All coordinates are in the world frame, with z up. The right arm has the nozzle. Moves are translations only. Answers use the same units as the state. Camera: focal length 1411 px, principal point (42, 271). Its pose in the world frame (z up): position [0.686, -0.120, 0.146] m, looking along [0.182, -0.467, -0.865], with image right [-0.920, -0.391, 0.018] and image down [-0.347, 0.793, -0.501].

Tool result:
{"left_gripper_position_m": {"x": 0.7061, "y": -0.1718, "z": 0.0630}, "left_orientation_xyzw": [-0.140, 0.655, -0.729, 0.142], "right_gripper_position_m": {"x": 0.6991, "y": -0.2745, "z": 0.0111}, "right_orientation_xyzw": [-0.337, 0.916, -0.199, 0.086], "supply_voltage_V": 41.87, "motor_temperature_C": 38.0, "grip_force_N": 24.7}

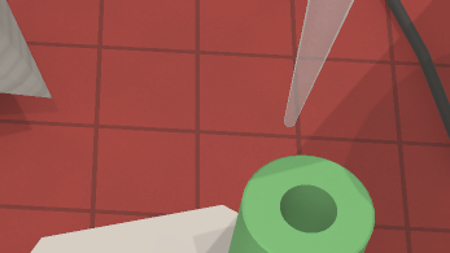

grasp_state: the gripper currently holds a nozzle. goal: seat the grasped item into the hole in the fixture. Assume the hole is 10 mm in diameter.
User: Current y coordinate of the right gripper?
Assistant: -0.2745 m

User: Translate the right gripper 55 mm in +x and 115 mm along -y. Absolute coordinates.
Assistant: {"x": 0.7541, "y": -0.3895, "z": 0.0111}
